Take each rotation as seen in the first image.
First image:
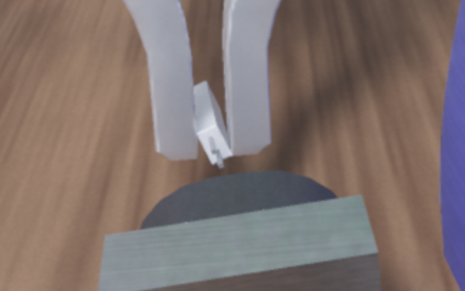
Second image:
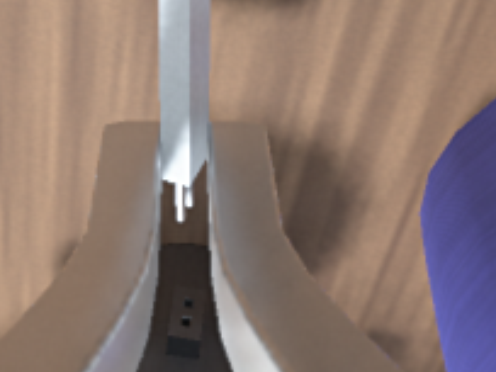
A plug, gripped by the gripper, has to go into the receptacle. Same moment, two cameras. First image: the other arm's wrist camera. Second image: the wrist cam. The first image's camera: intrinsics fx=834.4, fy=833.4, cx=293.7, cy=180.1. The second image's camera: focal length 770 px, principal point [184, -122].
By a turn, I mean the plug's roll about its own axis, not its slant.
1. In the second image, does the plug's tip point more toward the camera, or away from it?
Away
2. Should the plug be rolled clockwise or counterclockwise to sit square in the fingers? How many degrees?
22° clockwise
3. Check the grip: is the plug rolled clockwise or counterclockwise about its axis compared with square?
Counterclockwise
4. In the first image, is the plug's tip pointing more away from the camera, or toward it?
Toward
